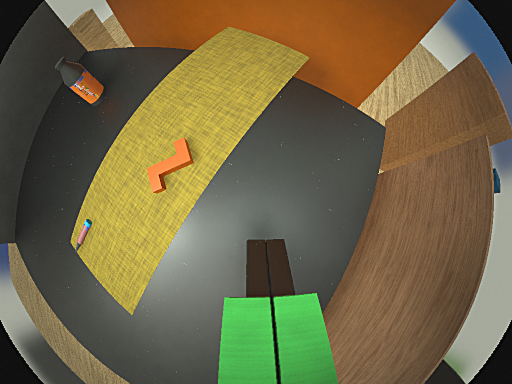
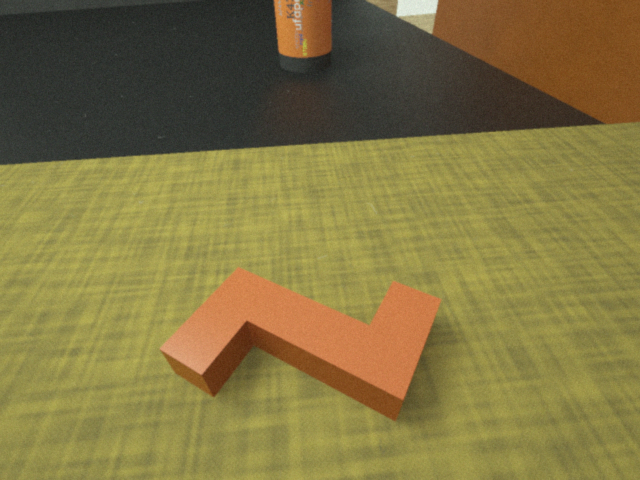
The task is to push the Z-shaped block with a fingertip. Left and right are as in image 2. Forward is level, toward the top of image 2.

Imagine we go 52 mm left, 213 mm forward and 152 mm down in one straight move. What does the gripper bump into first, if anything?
The Z-shaped block
